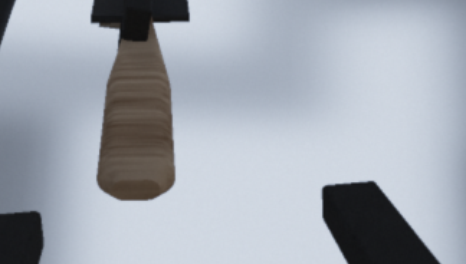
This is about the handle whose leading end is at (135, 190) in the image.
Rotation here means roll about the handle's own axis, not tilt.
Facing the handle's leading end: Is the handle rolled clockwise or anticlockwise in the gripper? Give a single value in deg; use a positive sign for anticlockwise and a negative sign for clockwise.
9
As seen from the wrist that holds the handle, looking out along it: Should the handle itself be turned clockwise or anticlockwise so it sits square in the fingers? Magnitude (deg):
anticlockwise, 9°
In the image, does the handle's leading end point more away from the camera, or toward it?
toward
